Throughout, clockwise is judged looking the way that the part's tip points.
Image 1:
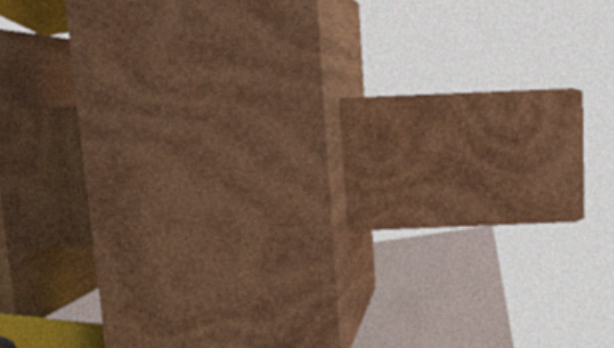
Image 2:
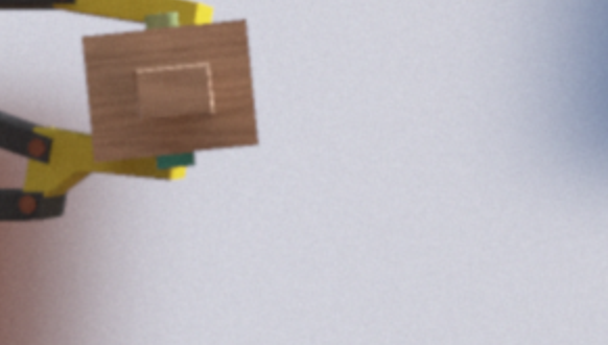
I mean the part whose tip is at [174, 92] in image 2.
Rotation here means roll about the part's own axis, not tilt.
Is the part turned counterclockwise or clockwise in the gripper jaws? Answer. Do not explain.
Clockwise
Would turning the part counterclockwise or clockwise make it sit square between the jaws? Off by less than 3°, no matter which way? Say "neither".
Counterclockwise
